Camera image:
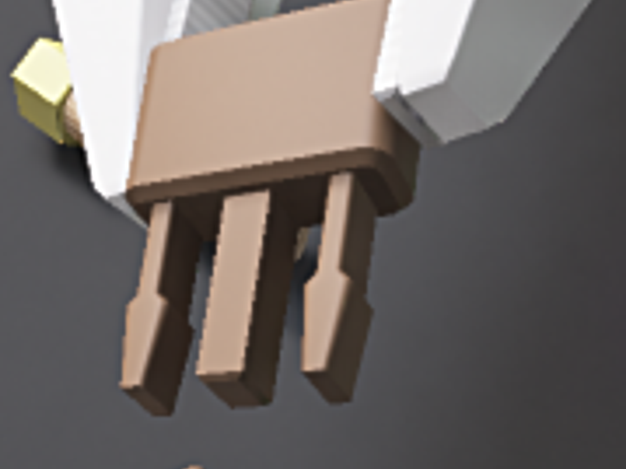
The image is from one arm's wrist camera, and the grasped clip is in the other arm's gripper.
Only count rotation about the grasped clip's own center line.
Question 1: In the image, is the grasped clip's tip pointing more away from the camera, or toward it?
toward
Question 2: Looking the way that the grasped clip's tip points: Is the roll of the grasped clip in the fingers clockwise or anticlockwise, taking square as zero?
anticlockwise
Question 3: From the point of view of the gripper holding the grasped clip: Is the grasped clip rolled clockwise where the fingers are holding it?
no
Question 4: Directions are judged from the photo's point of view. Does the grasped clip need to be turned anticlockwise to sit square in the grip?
yes
